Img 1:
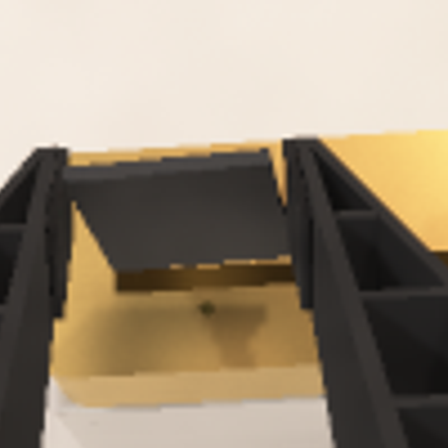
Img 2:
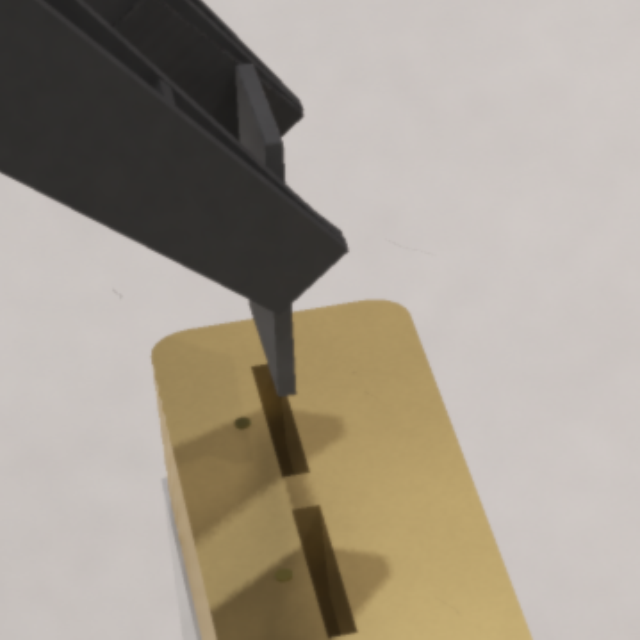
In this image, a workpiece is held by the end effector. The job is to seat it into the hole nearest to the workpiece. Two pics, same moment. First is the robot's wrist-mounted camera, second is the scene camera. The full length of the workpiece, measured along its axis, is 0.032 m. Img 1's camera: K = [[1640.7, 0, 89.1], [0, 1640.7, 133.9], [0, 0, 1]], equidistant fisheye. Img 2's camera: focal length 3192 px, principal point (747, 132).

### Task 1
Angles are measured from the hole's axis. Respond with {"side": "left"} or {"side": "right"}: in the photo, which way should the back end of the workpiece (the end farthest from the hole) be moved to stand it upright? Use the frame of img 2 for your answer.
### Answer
{"side": "left"}
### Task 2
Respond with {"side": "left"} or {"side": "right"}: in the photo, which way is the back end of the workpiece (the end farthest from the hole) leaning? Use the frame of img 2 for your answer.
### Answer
{"side": "right"}
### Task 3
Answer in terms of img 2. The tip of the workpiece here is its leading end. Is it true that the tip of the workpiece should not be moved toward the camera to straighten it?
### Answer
Yes
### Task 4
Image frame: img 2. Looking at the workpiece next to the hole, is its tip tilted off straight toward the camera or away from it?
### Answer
Its tip is tilted off toward the camera.
